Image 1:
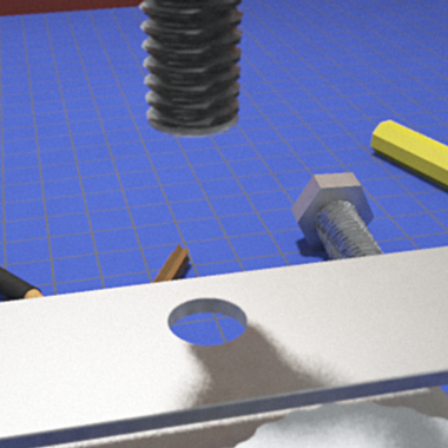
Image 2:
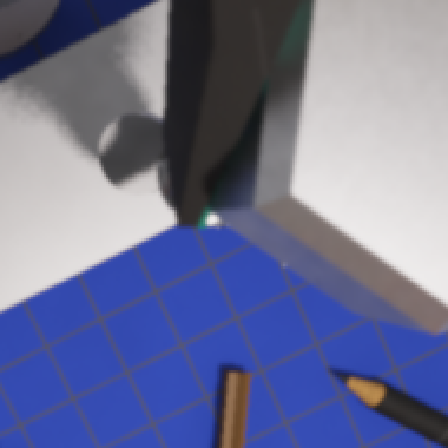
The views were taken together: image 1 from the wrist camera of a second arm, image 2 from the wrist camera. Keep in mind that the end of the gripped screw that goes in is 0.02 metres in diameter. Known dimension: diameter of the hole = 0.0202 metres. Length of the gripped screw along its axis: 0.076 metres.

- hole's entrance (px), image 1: [207, 320]
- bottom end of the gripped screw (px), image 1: [193, 121]
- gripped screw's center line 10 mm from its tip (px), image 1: [192, 68]
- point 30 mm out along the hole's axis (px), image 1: [207, 206]
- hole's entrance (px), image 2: [139, 153]
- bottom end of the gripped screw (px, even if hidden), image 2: [208, 172]
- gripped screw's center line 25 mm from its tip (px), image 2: [254, 160]
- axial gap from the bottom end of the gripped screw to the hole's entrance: 44.4 mm
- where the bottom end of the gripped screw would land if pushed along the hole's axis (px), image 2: [159, 188]
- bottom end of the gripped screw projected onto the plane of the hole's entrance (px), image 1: [195, 298]
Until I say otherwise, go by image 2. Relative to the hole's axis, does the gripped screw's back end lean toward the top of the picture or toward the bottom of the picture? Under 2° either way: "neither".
neither
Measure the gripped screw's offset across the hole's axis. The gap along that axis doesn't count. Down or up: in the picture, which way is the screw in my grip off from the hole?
down
